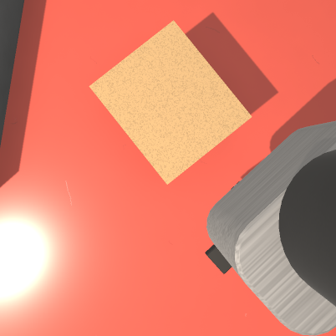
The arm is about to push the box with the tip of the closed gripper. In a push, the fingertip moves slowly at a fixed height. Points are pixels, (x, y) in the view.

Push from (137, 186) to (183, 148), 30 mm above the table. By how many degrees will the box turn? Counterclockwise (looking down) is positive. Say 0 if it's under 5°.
28
